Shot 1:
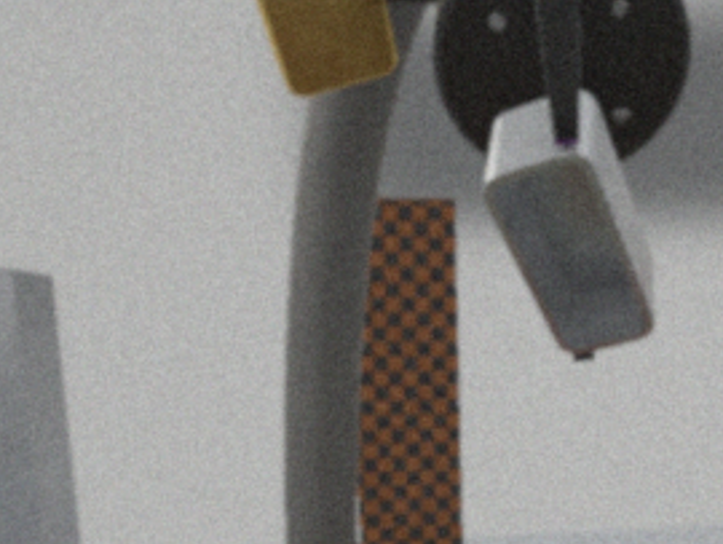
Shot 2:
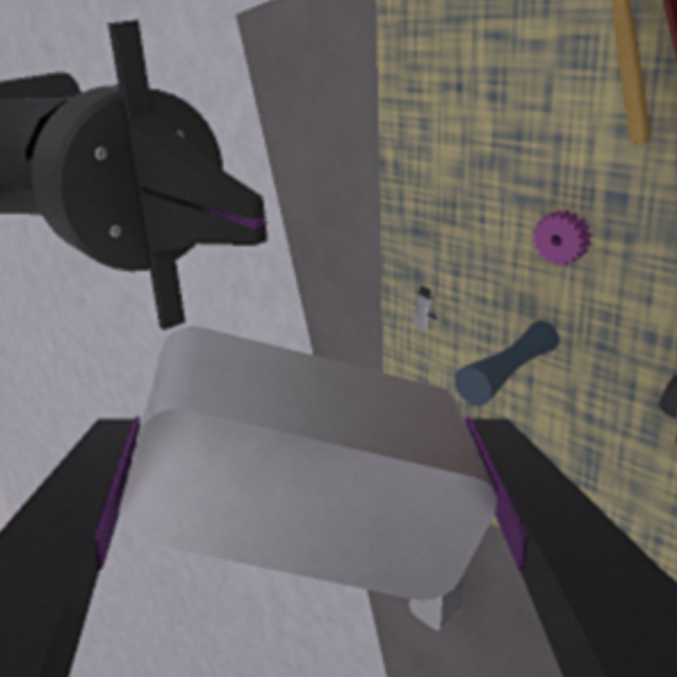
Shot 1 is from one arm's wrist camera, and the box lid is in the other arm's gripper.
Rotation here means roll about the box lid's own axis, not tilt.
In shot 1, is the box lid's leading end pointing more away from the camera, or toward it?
Toward
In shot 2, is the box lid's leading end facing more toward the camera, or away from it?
Away
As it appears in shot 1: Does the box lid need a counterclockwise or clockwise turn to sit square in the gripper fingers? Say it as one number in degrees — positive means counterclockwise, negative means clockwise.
-17
